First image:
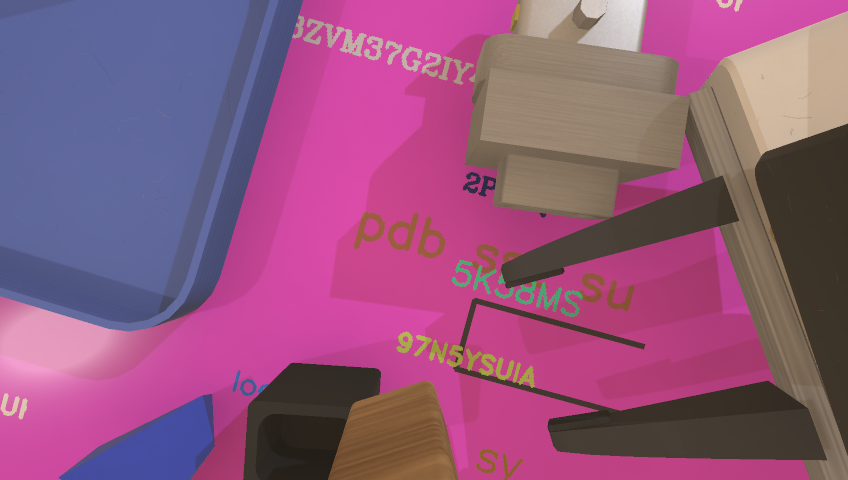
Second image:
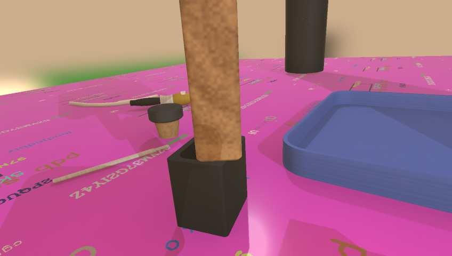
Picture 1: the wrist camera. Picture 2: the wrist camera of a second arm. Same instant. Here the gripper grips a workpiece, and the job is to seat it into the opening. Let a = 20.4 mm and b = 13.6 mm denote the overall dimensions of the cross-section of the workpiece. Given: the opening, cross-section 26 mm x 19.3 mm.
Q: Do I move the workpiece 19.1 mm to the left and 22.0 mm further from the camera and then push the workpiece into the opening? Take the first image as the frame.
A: Not yet. Roll the workpiece 20° clockwise, as seen from its rear end. Then make that move, and push it straight in.
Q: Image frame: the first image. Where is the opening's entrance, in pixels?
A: [305, 451]
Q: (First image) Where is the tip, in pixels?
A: [398, 417]
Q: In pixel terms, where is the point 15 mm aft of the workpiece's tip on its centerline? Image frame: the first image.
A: [398, 447]
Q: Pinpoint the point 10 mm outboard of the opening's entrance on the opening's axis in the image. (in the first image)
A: [294, 472]
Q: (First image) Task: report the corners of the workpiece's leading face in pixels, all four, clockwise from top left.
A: [353, 404], [429, 381], [444, 429], [367, 453]
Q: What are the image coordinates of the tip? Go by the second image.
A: [219, 146]
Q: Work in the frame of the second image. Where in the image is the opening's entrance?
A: [208, 146]
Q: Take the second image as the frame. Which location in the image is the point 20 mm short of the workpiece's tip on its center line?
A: [215, 86]
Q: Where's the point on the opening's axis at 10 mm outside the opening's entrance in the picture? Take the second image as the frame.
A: [206, 125]
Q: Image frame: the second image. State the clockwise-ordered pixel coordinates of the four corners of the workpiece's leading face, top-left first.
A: [204, 135], [237, 134], [239, 160], [198, 161]
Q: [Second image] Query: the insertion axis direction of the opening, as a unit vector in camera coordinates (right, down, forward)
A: [0.06, 0.94, 0.34]
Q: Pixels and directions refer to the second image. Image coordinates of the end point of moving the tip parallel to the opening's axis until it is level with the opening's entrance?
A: [222, 179]
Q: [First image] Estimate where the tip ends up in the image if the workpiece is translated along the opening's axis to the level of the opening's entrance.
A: [401, 397]
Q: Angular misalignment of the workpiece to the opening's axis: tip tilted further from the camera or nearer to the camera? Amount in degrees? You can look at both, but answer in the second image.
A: 3° further
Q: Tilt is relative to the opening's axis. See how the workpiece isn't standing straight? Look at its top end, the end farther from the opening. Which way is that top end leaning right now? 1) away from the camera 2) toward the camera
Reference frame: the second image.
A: 2
